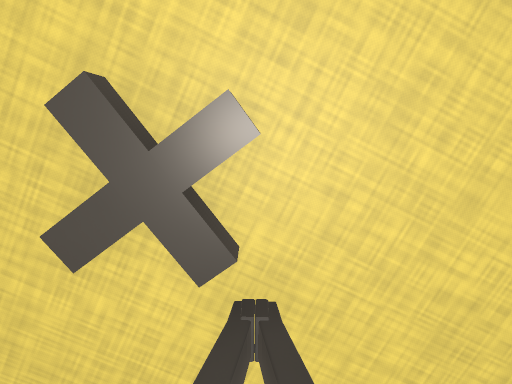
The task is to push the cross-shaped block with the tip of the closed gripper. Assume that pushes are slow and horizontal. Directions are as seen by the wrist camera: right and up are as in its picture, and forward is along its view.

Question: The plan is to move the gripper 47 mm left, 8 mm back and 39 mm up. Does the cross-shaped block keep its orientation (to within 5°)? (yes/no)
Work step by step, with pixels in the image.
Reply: The push goes from [254, 319] to [161, 249].
In the image, it goes mostly left.
The center of mass is at [152, 183].
The push's line passes below the center of mass.
Pushing left, below the center of mass, turns it clockwise.
Answer: no
